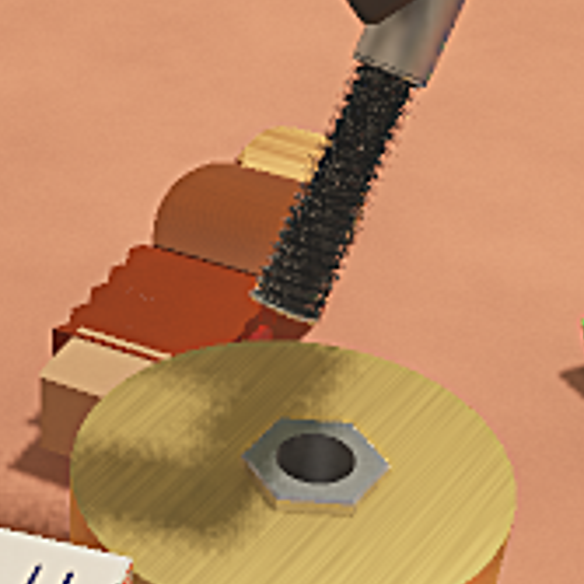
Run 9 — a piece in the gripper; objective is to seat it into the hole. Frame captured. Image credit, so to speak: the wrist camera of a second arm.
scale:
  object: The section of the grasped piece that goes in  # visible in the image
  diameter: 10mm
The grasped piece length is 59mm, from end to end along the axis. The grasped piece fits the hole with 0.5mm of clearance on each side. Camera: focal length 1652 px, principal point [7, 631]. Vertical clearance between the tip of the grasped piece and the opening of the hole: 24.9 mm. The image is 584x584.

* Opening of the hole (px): [315, 458]
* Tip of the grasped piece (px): [283, 309]
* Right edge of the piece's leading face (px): [319, 324]
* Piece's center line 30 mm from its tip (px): [387, 75]
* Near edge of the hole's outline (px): [312, 483]
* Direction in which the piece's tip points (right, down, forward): [-0.35, 0.87, 0.35]
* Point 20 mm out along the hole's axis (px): [332, 337]
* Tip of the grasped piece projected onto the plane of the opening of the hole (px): [266, 462]
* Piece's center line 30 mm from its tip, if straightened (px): [309, 86]
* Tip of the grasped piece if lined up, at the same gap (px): [337, 305]

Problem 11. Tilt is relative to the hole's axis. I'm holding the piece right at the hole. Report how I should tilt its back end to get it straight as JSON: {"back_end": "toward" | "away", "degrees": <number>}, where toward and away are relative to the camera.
{"back_end": "toward", "degrees": 27.1}

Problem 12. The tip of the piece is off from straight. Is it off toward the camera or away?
toward

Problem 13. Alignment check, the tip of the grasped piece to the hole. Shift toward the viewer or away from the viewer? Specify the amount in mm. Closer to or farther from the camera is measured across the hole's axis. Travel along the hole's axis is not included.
Away, 2.0 mm

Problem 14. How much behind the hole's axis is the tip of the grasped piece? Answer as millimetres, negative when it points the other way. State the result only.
-2.0

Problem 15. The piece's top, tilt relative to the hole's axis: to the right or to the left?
Right

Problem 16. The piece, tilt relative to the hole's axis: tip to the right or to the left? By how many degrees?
Left, 17.0°
